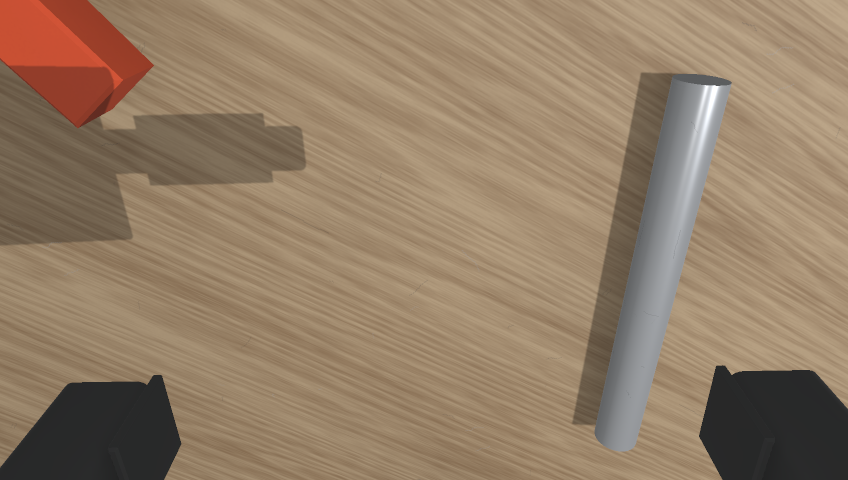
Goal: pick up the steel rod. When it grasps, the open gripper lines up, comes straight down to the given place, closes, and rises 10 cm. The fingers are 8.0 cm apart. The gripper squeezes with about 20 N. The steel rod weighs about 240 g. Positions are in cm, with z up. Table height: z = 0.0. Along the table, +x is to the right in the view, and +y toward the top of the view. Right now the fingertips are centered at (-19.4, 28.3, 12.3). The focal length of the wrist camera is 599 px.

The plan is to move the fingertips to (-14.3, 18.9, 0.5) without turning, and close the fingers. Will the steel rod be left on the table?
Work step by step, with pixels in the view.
Open fingertips: (458, 380) and (660, 377)
Their height above the table: 0.5 cm
Way in: clear.
The fingers overlap it by 1.2 cm from their tips.
Width at the pads: 1.9 cm
Once gripped, the pads press on it head-on.
Weight: about 240 g
Center of mass: (651, 285), 4.5 cm horizontally from the middle of where it's gripped
The pads can hold that.
Answer: No

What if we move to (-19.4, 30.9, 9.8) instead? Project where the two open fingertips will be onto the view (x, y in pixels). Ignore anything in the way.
(199, 185) and (677, 175)
